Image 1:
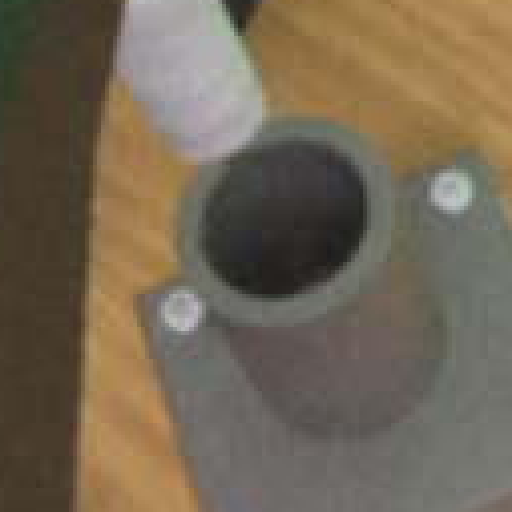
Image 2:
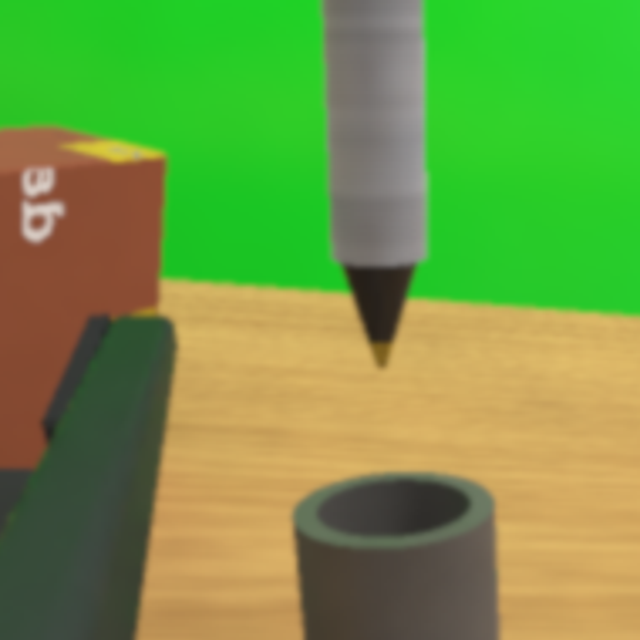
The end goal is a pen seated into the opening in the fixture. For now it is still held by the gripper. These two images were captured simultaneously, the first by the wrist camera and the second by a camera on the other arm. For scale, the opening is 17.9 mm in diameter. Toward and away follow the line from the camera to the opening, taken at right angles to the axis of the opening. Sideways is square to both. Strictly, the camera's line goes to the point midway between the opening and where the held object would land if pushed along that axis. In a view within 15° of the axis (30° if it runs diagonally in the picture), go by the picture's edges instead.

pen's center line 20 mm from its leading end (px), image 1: [191, 76]
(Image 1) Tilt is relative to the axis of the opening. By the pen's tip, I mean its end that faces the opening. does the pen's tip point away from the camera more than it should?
yes
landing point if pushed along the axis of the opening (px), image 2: [391, 511]
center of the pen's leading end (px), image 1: [237, 159]
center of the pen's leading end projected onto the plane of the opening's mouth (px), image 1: [272, 225]
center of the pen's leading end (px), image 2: [381, 367]
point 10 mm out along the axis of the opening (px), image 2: [388, 423]
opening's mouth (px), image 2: [393, 506]
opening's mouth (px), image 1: [284, 217]
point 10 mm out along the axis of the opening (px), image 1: [265, 179]
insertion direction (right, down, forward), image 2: [0.04, 0.96, 0.29]
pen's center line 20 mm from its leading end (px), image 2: [377, 183]
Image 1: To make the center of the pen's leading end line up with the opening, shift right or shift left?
right
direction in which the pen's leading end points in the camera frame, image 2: [0.00, 0.95, 0.31]
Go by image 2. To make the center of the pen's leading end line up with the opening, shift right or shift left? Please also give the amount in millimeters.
0 mm
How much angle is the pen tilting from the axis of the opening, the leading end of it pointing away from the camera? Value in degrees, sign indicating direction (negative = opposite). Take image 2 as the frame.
1
